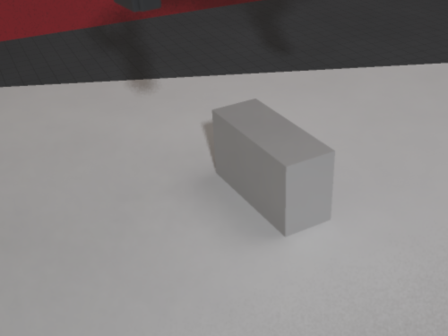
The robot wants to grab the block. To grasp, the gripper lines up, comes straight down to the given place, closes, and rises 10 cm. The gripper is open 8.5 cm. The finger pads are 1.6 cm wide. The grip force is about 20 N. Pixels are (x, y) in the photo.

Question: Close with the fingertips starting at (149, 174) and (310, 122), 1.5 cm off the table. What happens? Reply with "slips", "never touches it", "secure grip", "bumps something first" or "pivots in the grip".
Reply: secure grip
